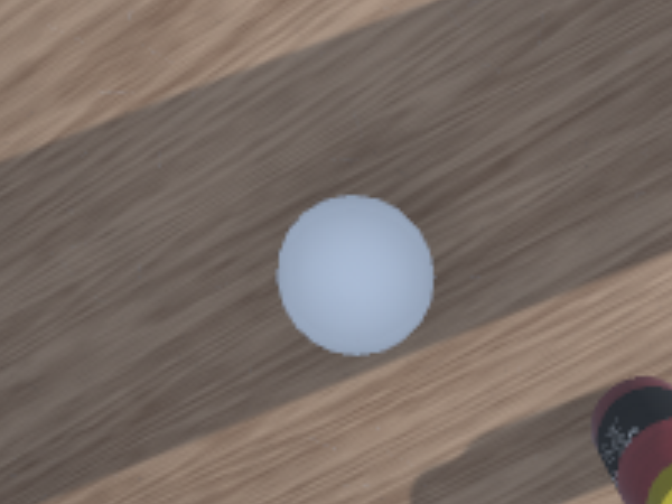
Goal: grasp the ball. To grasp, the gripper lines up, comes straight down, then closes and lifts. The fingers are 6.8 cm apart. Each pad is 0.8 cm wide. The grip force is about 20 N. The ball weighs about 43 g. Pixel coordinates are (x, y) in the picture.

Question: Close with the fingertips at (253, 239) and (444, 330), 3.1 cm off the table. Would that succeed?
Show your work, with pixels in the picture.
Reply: Way in: clear.
The fingers overlap it by 2.1 cm from their tips.
Width at the pads: 4.9 cm
Once gripped, the pads press on it about 10° from head-on.
Weight: about 43 g
Center of mass: (356, 277), 0.2 cm horizontally from the middle of where it's gripped
The pads can hold that.
Answer: Yes.
